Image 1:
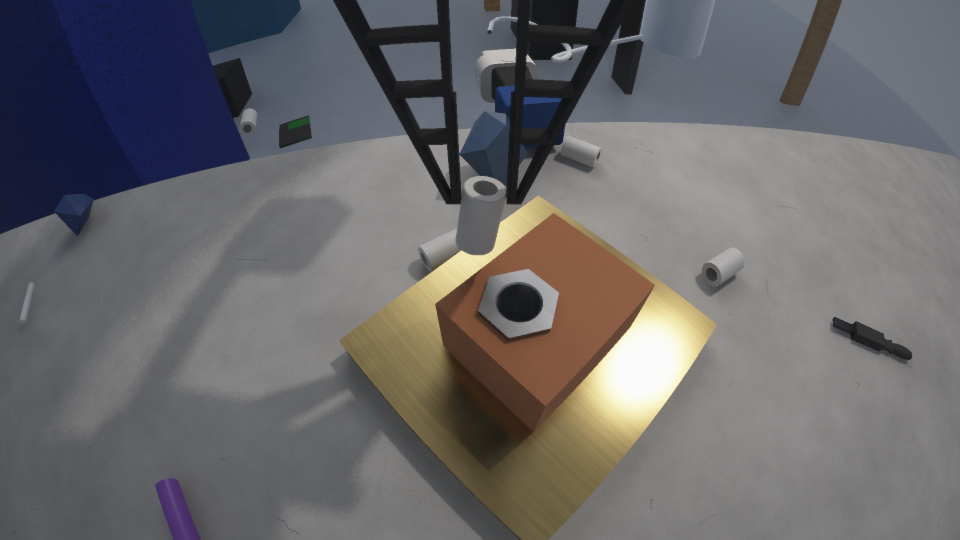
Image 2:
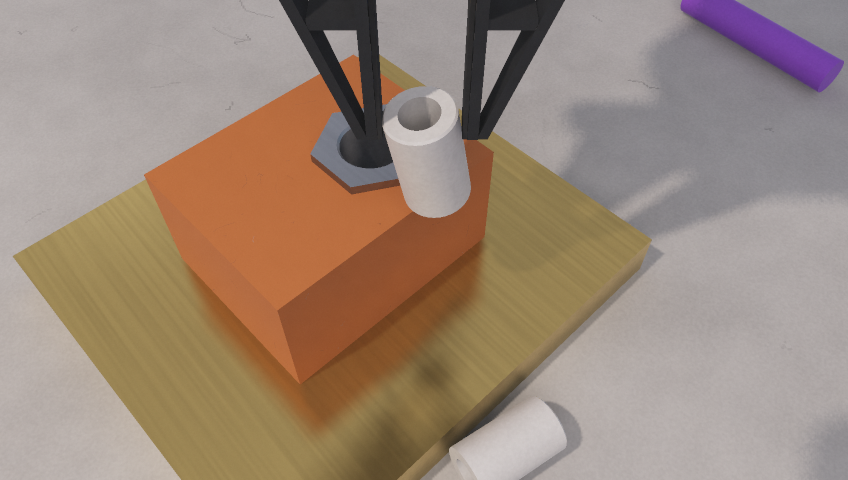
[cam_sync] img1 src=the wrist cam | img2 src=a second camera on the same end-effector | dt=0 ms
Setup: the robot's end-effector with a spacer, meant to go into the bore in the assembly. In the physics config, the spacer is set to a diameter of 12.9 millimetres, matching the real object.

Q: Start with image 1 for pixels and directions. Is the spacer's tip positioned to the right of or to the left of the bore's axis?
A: Left
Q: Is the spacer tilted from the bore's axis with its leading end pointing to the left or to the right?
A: Left
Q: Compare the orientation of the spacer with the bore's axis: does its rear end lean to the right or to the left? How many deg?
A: Right, 8°
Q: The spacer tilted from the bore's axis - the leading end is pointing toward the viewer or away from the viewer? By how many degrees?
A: Toward, 6°
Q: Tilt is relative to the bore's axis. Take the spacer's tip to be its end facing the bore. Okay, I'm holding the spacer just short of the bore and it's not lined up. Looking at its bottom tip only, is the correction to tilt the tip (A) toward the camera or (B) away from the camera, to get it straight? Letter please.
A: B
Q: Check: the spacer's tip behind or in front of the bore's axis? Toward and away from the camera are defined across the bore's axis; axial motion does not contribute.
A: Behind
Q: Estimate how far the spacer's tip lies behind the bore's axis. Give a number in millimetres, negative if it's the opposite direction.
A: 18.2
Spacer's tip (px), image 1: (475, 241)
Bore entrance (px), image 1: (519, 301)
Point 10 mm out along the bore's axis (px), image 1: (521, 283)
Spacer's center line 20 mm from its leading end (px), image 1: (484, 192)
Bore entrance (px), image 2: (371, 143)
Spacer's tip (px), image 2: (437, 189)
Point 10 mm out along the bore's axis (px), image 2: (368, 107)
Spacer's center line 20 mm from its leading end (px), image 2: (420, 119)
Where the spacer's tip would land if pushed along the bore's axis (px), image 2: (436, 211)
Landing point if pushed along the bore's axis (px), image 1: (475, 253)
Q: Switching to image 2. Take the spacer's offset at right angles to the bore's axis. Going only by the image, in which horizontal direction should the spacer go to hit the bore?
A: Leftward
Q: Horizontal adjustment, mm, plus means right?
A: -12.9 mm
